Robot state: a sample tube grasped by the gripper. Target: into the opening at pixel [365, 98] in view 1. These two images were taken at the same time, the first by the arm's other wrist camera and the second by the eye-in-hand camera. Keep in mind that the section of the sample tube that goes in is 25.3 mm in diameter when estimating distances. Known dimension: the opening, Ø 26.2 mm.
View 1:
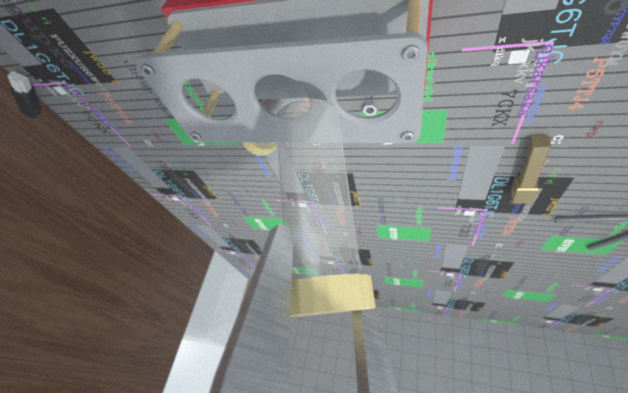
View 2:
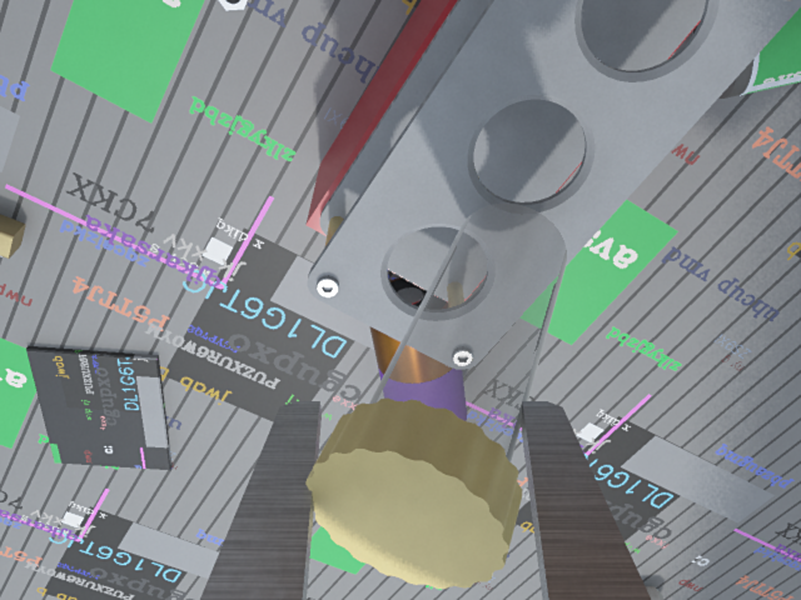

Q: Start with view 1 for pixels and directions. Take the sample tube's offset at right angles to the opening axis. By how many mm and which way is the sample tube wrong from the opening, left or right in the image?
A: 22.0 mm left

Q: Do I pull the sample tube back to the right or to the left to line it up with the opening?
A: right

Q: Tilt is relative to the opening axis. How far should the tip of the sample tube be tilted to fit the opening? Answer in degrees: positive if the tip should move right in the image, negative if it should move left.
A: +17°

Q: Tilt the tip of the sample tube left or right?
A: Right

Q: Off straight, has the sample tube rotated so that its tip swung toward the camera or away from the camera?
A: Toward the camera

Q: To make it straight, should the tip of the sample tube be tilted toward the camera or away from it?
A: The tip should be tilted 9° away from the camera.
